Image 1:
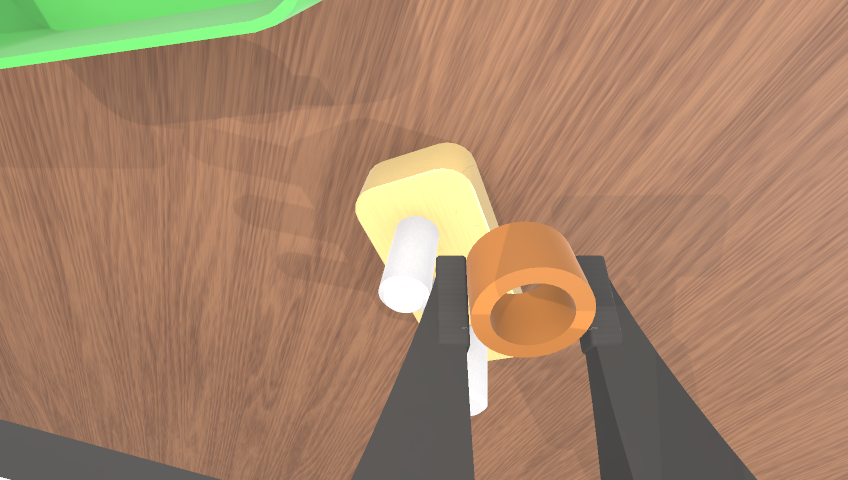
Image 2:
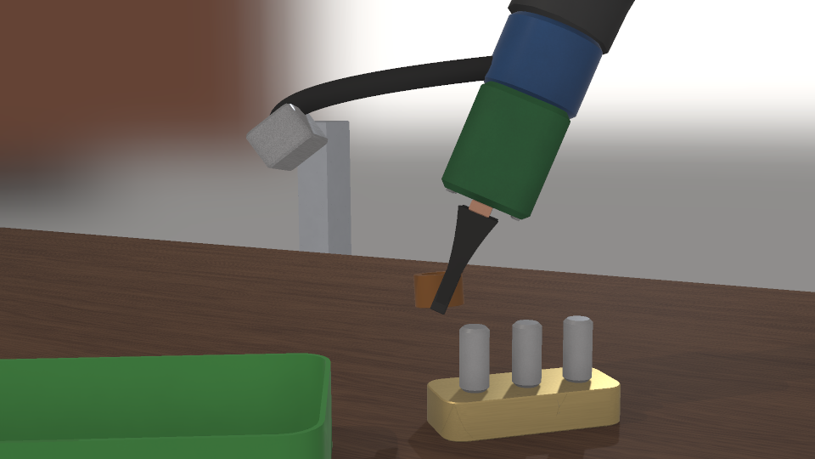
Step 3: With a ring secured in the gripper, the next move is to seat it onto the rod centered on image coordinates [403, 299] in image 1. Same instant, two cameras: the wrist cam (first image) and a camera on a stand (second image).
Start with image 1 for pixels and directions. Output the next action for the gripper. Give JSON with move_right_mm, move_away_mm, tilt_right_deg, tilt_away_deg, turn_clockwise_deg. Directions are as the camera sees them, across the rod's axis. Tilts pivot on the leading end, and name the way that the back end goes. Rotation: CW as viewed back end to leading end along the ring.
{"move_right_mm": -32.7, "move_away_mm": 21.9, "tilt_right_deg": -6, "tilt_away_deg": 4, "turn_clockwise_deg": 0}
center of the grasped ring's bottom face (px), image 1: [518, 266]
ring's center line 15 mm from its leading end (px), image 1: [529, 304]
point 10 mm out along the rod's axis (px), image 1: [397, 323]
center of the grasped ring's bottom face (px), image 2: [439, 305]
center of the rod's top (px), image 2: [474, 326]
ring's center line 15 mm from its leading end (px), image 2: [438, 279]
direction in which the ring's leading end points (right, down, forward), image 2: [0.06, 1.00, 0.02]
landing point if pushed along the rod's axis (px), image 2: [439, 312]
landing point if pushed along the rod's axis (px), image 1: [517, 255]
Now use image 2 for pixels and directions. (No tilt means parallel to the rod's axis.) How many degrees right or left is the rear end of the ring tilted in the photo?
3.7° left.
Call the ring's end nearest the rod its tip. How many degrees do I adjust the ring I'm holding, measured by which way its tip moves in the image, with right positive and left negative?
-3.7°
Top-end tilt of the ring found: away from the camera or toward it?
The top end is tilted 6.5° away from the camera.
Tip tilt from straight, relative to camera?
6.5° toward the camera.
